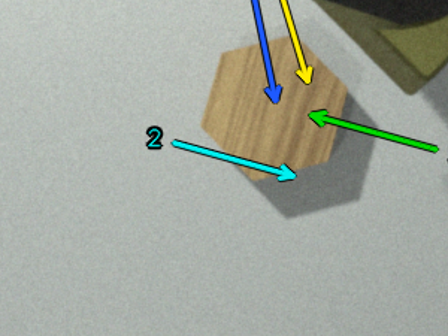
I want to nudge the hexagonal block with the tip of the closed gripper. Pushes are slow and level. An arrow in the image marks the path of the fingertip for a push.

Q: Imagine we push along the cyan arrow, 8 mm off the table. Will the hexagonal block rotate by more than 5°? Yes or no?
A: Yes
